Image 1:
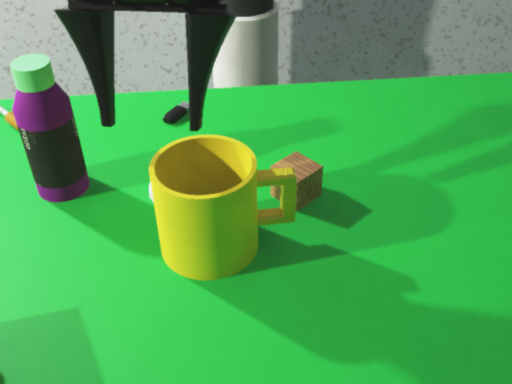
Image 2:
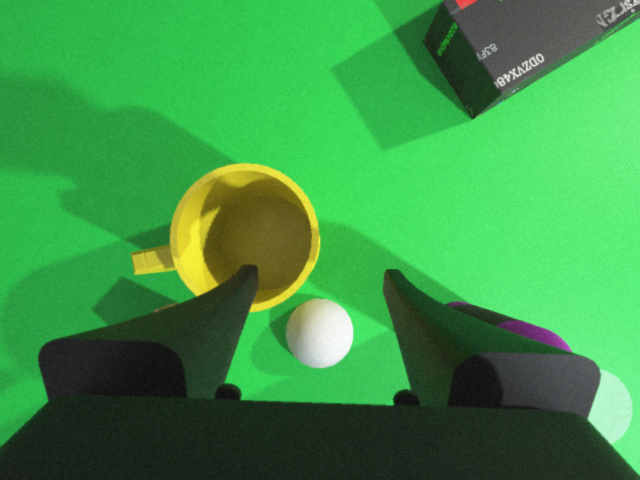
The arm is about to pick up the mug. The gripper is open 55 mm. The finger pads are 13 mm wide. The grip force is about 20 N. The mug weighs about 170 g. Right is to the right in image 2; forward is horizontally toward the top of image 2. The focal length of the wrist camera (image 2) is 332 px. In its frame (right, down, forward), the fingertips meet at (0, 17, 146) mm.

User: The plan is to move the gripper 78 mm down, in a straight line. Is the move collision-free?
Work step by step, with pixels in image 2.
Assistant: Path of the gripper's tip: (320, 279) to (321, 270)
Height above the table: 92 mm to 14 mm
After 30 mm, a finger hits the mug at (260, 302).
Answer: No.

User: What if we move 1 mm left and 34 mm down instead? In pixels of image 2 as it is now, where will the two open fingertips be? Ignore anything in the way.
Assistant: (268, 273) and (370, 276)

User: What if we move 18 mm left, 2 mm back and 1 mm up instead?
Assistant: (217, 281) and (343, 285)

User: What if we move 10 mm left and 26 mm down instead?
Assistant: (248, 273) and (354, 277)

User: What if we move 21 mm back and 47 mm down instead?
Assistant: (273, 308) and (368, 311)
